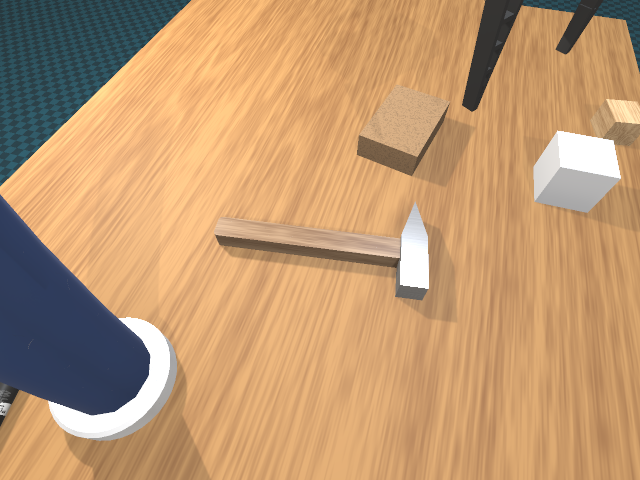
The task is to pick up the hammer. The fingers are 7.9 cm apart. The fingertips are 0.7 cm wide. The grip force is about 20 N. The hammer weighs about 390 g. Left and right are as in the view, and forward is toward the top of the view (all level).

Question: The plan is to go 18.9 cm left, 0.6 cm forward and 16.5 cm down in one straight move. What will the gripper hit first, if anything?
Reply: Nothing
